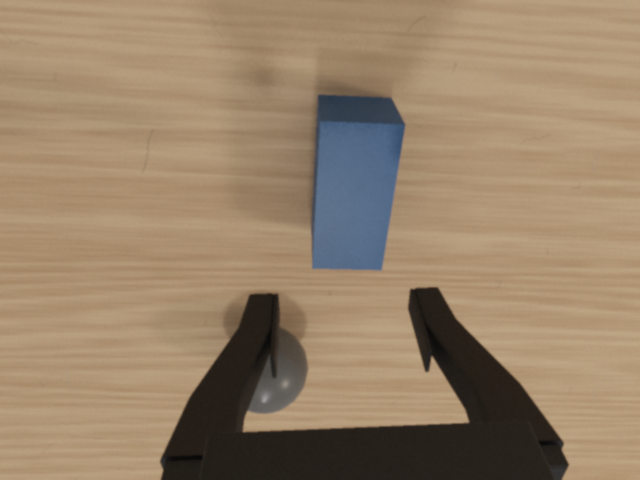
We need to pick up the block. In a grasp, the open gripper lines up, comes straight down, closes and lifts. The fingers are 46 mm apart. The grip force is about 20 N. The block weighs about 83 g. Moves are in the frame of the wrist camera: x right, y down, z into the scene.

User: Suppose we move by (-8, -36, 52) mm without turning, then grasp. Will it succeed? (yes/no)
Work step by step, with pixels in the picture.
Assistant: Open fingertips: (272, 210) and (370, 206)
Their height above the table: 29 mm
Way in: a finger hits the block at (373, 204).
Answer: no

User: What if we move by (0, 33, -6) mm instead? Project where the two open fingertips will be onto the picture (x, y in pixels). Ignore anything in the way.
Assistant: (277, 403) and (411, 397)

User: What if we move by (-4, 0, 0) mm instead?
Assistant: (267, 302) and (396, 297)

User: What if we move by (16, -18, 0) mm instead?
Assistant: (325, 251) and (454, 246)

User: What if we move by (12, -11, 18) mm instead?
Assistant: (312, 268) and (429, 264)

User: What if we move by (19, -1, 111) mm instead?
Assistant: (327, 275) and (405, 272)

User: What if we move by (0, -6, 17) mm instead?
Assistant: (283, 281) and (400, 277)

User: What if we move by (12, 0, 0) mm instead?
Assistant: (314, 303) and (443, 298)

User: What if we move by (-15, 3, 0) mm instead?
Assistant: (238, 311) and (367, 306)
